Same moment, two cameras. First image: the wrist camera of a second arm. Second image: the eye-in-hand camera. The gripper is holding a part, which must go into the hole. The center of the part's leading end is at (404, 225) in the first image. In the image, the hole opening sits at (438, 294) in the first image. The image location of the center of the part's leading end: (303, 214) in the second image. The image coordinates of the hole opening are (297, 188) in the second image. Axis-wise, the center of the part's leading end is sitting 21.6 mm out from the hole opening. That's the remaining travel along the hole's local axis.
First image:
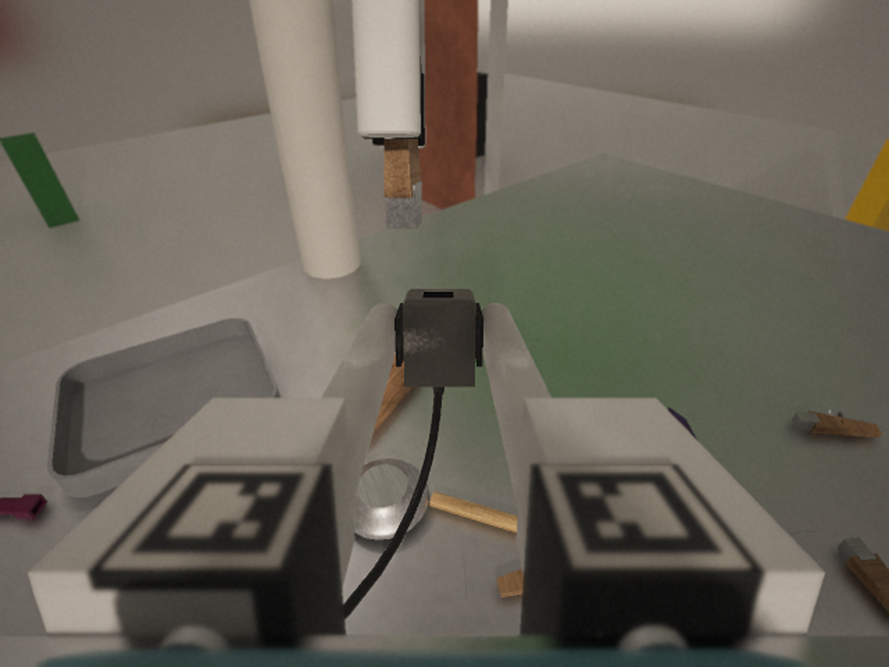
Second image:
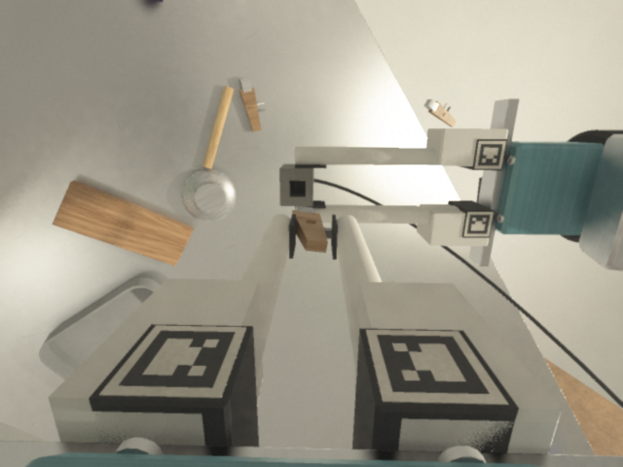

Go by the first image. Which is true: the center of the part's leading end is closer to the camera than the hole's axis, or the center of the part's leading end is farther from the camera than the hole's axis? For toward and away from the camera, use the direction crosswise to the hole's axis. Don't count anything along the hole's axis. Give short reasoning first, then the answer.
Leading end at (404, 225), hole at (438, 294)
Gap along the axis ≈ 21.6 mm
Pushed straight in, it lands at (406, 297)
Its miss has a component of 2.5 px closer to the camera
Scale that way ≈ 0.66 px/mm
Offset = 2.5 / 0.66 = 3.8 mm
Answer: Closer
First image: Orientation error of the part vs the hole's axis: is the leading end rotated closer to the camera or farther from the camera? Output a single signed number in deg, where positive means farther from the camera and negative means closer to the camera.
9
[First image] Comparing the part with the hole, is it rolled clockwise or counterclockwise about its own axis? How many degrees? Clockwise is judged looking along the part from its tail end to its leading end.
9° clockwise
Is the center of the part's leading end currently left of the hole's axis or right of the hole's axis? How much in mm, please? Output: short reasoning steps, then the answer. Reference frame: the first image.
Leading end at (404, 225), hole at (438, 294)
Gap along the axis ≈ 21.6 mm
Pushed straight in, it lands at (406, 297)
Its miss has a component of 31.8 px left
Scale that way ≈ 3.21 px/mm
Offset = 31.8 / 3.21 = 9.9 mm
Answer: 9.9 mm left
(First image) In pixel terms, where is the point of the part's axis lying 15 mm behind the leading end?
(402, 172)
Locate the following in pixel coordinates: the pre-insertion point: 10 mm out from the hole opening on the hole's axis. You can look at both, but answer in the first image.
(438, 262)
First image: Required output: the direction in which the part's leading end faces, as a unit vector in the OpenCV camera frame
[0.00, 0.90, 0.43]
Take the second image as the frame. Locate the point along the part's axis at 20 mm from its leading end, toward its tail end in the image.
(307, 225)
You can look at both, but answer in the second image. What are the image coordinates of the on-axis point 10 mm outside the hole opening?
(296, 192)
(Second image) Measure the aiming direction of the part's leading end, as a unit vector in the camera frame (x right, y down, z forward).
[-0.13, -0.30, 0.94]
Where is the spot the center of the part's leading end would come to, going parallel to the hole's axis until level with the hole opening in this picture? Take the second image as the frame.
(304, 205)
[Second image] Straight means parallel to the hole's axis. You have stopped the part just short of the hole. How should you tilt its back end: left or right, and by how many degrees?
Left, 9°
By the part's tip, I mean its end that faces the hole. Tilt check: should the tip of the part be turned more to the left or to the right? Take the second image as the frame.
right
